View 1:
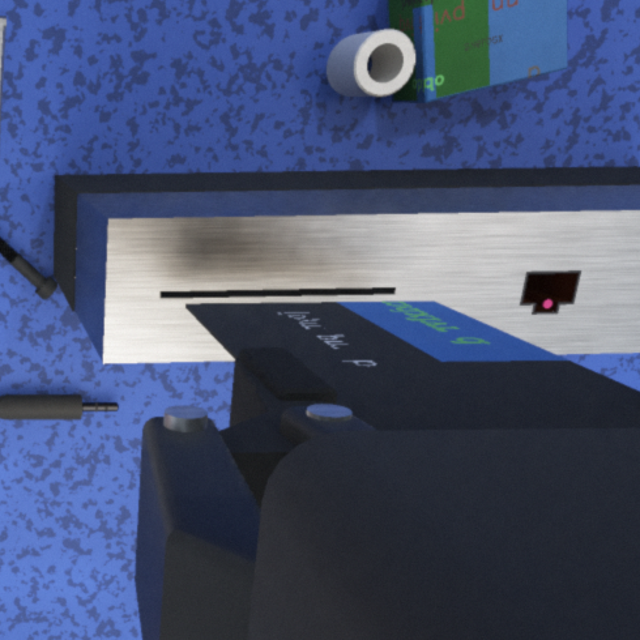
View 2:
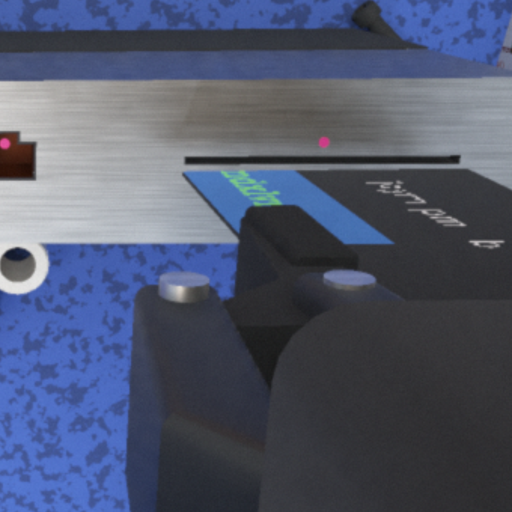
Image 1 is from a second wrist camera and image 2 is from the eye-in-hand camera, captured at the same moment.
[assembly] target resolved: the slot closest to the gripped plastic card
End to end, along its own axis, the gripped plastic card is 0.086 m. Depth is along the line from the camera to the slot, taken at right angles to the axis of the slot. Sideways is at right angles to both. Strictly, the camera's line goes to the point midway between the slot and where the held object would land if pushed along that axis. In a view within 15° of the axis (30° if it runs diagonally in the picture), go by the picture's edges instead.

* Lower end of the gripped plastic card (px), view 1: [308, 304]
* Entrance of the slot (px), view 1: [278, 292]
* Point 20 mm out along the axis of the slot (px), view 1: [308, 311]
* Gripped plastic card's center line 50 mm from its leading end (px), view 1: [404, 363]
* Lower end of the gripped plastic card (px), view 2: [324, 171]
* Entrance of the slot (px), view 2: [321, 160]
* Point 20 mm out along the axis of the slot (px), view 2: [352, 181]
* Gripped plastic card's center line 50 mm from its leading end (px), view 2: [433, 245]
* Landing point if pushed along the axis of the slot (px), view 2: [307, 159]
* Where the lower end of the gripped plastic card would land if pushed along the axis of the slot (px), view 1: [290, 293]

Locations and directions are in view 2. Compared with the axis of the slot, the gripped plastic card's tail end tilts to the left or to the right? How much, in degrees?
Right, 2°

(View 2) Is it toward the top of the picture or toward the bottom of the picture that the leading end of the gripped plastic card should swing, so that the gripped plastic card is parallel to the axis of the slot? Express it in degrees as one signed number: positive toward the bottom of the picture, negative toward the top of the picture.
1

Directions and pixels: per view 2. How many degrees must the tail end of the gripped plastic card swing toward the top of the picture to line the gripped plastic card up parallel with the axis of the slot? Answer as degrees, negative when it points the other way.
1

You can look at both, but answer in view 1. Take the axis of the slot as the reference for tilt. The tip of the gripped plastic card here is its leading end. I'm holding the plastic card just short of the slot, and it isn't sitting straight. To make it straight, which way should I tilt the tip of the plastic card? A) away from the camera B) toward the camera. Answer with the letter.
B
